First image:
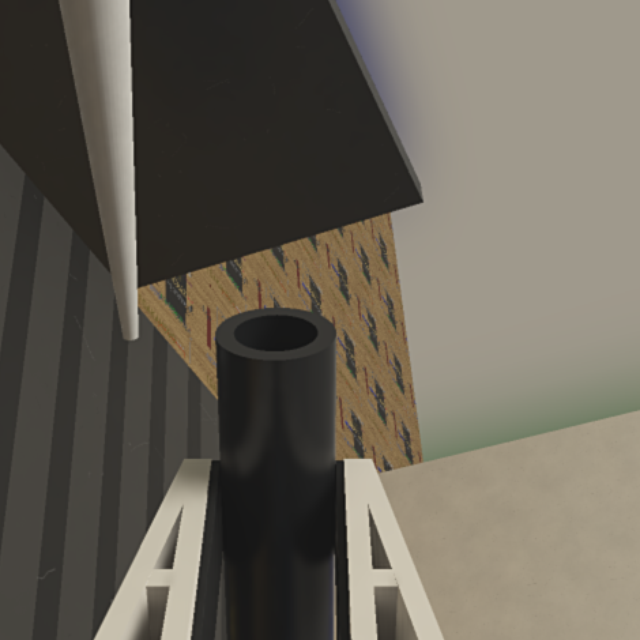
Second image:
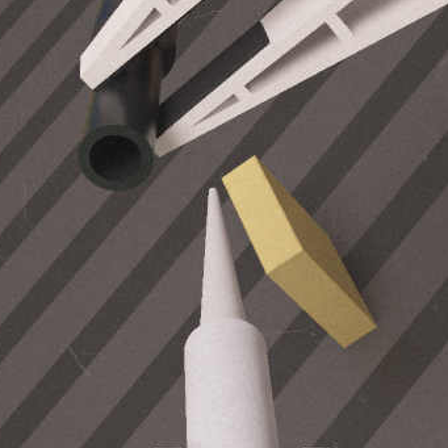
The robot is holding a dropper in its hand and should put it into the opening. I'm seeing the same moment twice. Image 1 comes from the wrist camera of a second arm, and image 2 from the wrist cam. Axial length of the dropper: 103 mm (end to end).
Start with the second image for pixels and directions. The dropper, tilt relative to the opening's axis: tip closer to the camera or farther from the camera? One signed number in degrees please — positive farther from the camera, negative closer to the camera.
-0.1
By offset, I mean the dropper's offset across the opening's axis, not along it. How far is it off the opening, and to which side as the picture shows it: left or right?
19.5 mm to the right
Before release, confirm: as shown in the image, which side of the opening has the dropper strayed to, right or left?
Right
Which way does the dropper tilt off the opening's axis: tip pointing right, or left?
Left
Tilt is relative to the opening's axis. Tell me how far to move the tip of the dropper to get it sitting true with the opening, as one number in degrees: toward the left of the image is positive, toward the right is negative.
-2.3°
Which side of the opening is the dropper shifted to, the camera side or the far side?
The far side, 2.7 mm.
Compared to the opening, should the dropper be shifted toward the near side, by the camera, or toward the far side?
Toward the near side, 2.7 mm.
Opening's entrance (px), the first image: (275, 332)
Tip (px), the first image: (130, 336)
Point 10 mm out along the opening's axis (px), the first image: (274, 257)
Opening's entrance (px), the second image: (115, 158)
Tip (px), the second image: (213, 191)
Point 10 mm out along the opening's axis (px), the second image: (111, 183)
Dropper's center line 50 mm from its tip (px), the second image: (225, 349)
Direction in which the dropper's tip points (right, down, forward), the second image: [-0.10, -0.55, 0.83]
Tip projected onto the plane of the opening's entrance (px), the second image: (213, 178)
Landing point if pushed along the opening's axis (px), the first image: (133, 377)
